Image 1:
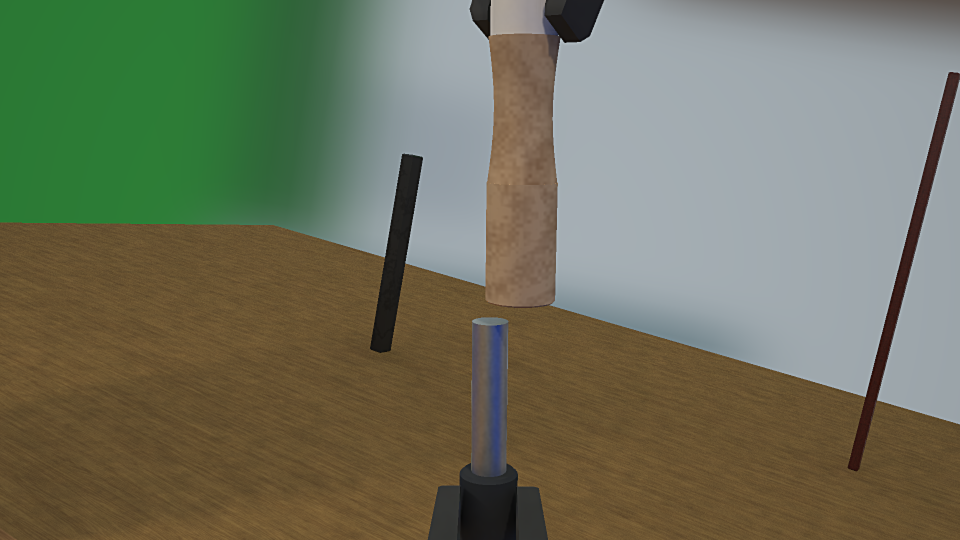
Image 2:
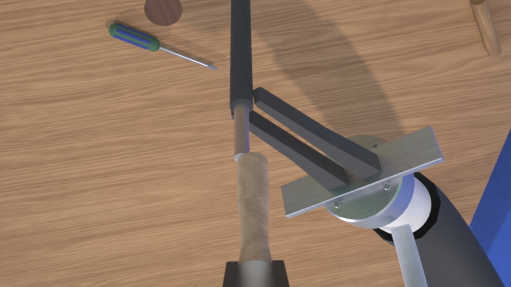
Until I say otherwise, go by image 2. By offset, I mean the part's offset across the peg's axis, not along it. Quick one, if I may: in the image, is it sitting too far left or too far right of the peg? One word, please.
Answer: right
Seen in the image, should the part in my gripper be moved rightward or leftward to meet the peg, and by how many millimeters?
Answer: Leftward, 4.2 mm
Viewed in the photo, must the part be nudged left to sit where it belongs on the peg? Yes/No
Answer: Yes
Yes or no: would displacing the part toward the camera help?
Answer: No
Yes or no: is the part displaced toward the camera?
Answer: Yes
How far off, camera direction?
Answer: 2.9 mm too close to the camera.
